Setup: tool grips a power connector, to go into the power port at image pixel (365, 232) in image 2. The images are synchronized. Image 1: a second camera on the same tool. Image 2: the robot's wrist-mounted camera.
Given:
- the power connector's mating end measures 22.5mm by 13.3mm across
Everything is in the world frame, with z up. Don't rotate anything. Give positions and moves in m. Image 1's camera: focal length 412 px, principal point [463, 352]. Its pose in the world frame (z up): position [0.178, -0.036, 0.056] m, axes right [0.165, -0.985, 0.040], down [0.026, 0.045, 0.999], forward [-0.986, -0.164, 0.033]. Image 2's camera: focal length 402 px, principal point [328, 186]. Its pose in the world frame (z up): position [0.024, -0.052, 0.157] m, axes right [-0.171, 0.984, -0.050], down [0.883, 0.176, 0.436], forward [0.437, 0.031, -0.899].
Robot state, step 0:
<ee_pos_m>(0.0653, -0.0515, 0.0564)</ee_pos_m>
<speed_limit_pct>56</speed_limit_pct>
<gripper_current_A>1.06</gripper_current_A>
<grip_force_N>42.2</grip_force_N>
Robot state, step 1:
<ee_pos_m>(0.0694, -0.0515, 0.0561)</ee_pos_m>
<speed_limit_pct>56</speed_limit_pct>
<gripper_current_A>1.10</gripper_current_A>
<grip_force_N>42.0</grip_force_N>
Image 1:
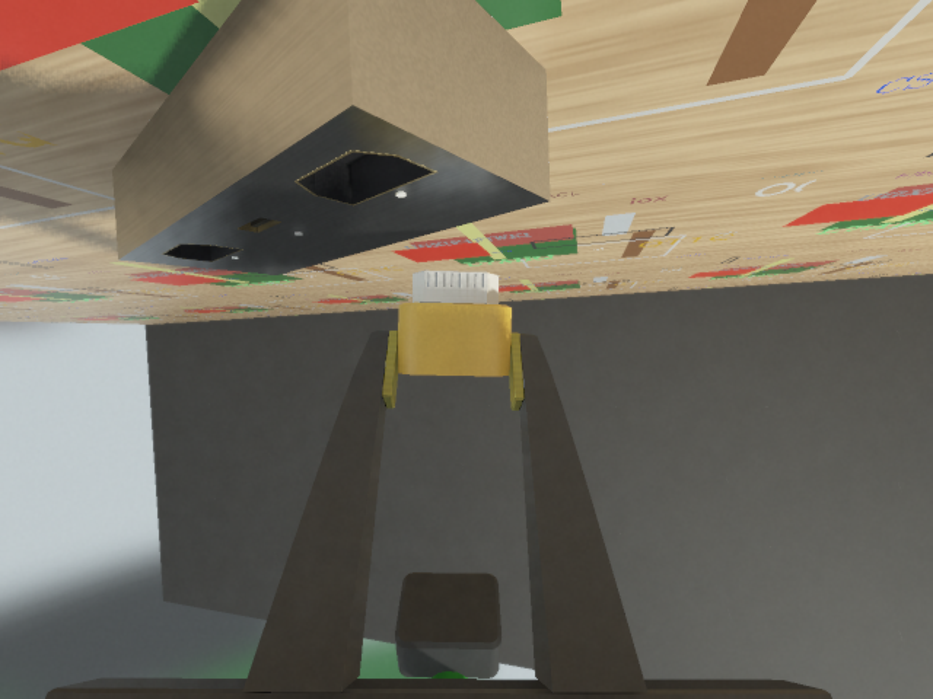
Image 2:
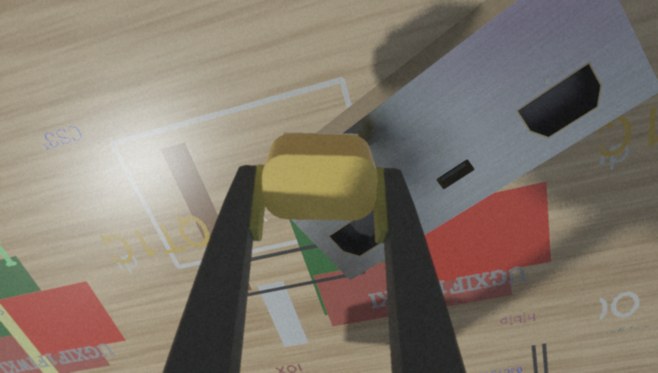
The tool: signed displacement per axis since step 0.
(0.0041, 0.0000, -0.0003)

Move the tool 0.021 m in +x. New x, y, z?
(0.0904, -0.0515, 0.0561)
